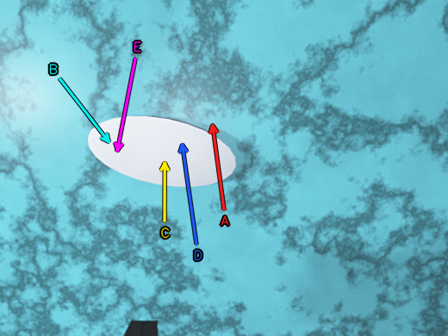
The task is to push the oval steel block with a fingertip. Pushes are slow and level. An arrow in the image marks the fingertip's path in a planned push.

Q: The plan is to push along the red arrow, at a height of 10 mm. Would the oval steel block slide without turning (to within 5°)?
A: No.
